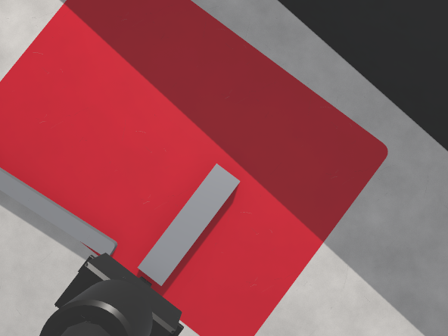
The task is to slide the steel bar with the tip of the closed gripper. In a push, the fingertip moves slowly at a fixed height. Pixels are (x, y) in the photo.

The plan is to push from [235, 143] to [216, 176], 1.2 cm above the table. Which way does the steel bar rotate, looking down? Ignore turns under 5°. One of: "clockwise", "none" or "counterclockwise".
none
